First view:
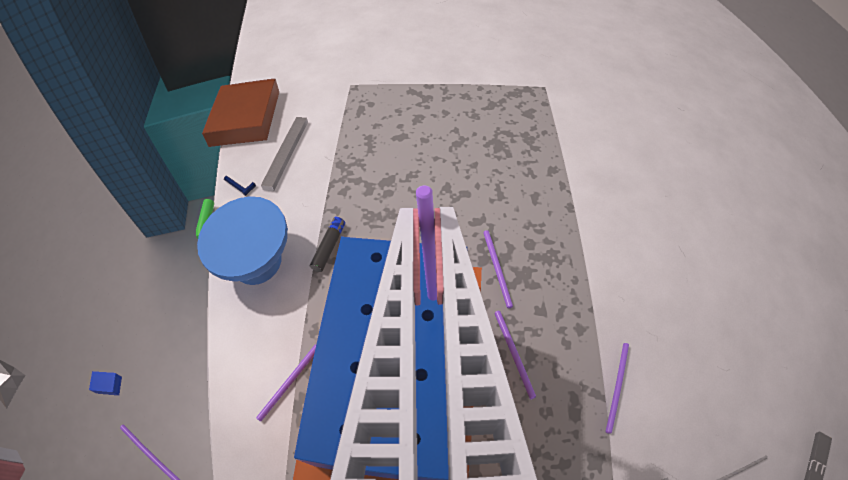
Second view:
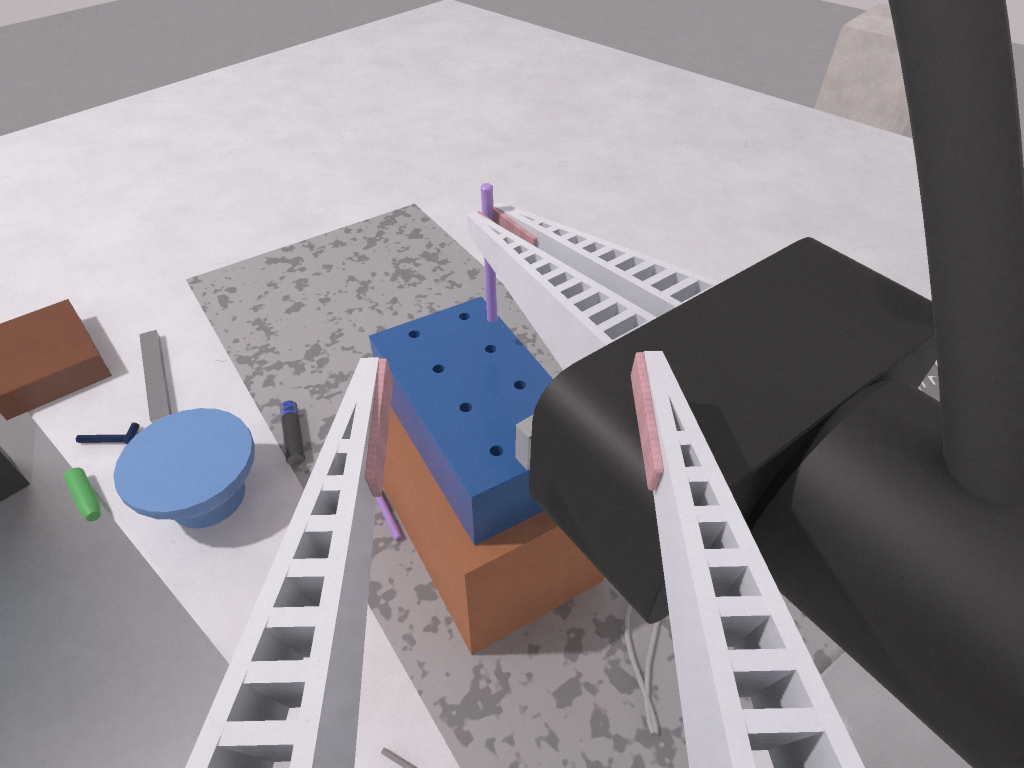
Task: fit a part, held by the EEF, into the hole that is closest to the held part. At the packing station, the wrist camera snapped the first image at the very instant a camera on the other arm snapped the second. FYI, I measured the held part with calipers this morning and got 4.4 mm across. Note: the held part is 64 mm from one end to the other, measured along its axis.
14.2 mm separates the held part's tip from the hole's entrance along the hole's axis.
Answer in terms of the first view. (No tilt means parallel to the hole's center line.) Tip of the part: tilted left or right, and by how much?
Right by 2.1°
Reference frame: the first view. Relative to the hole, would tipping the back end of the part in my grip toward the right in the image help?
Yes
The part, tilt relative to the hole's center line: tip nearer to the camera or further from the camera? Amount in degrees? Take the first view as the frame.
further, 1.0 degrees
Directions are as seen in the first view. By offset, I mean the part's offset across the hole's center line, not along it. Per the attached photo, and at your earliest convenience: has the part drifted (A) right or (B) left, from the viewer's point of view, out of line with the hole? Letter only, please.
A
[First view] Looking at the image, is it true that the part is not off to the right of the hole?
No
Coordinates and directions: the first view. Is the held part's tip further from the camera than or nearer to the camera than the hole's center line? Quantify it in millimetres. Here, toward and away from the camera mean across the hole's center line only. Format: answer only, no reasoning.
further, 2 mm
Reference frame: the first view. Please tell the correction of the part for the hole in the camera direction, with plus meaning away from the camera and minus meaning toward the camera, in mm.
-2 mm
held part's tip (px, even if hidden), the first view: [433, 295]
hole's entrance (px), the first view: [427, 315]
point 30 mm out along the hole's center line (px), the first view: [426, 280]
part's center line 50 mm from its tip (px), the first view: [426, 220]
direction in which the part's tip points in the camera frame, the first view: [0.05, 0.55, 0.83]
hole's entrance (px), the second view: [490, 348]
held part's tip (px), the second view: [492, 319]
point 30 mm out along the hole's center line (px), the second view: [489, 294]
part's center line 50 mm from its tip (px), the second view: [488, 219]
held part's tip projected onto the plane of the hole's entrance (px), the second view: [492, 344]
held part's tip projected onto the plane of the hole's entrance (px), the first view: [433, 311]
